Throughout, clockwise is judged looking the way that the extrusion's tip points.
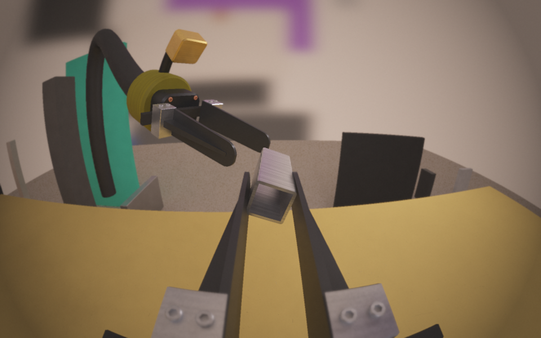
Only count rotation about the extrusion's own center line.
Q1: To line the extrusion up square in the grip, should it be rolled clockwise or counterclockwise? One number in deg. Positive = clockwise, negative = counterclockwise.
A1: -19
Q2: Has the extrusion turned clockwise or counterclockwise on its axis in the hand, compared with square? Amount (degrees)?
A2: clockwise, 19°
